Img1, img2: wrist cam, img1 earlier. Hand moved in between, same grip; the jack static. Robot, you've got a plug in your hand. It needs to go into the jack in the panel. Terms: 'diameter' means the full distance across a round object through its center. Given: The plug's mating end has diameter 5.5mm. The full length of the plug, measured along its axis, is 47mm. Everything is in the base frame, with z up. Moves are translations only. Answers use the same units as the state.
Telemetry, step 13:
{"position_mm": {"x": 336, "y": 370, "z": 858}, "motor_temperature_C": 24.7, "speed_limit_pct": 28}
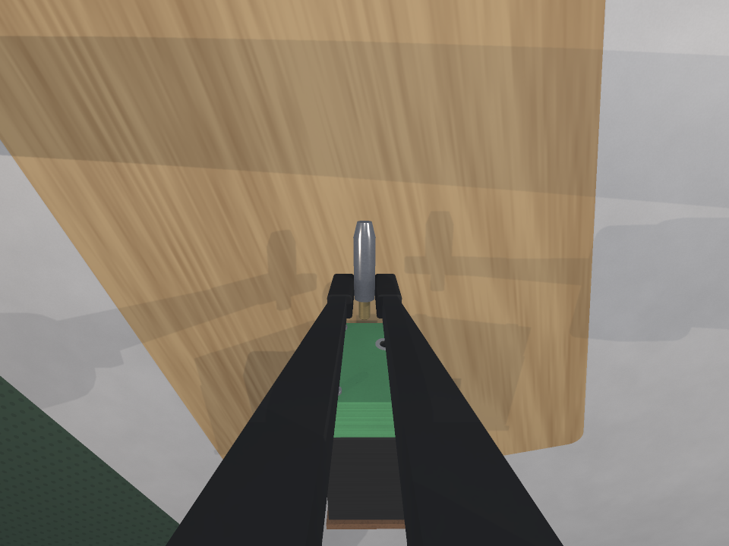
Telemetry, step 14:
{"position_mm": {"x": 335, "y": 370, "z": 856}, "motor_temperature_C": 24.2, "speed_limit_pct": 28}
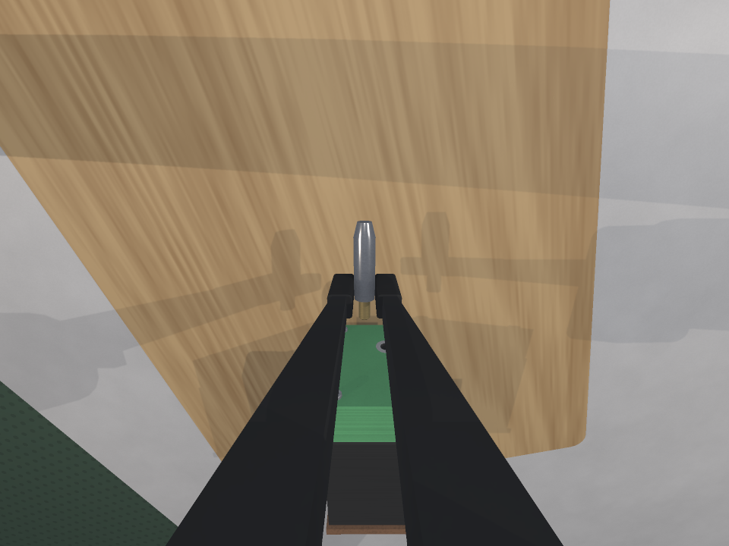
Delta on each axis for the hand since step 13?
{"x": -1, "y": 0, "z": -2}
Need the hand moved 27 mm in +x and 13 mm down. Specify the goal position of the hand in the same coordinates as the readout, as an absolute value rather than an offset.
{"x": 362, "y": 370, "z": 843}
